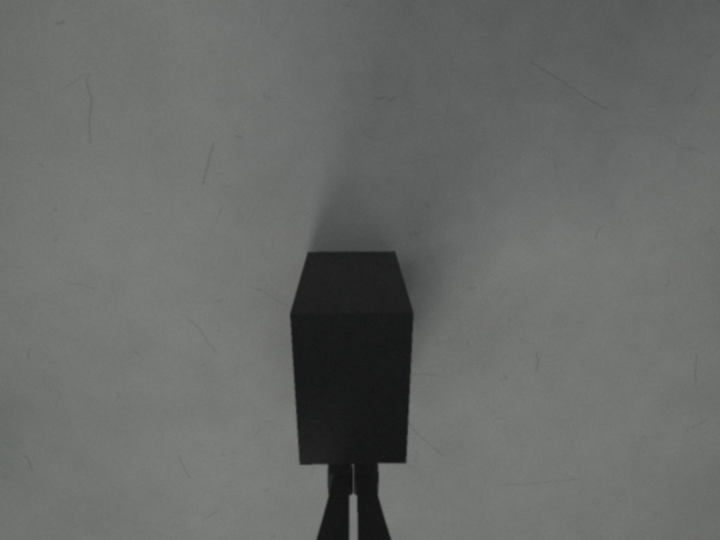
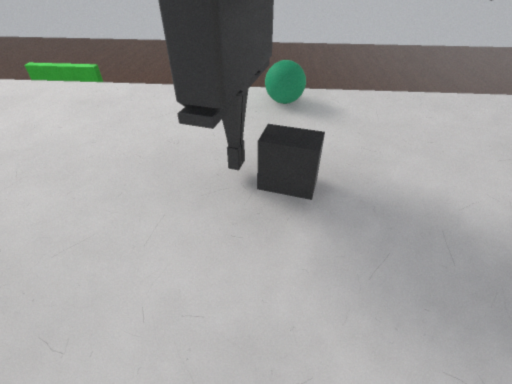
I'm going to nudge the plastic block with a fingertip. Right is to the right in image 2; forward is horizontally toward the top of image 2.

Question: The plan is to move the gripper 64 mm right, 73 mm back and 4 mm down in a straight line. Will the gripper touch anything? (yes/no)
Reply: yes
